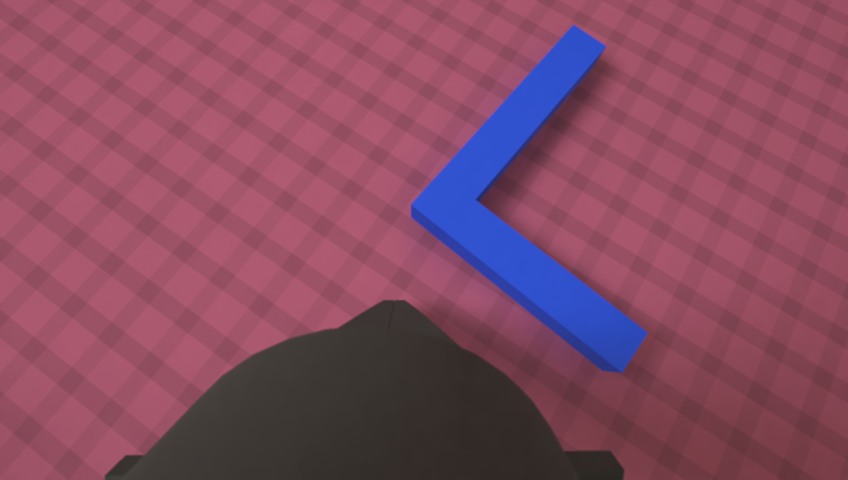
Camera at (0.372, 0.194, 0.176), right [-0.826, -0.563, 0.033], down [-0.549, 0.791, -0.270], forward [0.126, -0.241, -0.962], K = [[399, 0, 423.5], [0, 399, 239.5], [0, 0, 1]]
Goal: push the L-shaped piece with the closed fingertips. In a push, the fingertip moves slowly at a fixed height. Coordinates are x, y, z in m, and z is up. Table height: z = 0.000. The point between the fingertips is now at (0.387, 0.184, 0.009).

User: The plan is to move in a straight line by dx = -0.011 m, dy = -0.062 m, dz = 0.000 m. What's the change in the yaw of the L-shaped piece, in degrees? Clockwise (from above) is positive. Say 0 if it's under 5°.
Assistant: 0

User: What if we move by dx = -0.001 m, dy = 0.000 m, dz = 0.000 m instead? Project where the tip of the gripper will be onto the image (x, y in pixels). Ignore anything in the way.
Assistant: (396, 313)

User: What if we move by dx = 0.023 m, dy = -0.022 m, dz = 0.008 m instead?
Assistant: (379, 234)

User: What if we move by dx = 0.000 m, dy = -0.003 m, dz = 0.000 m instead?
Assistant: (399, 304)
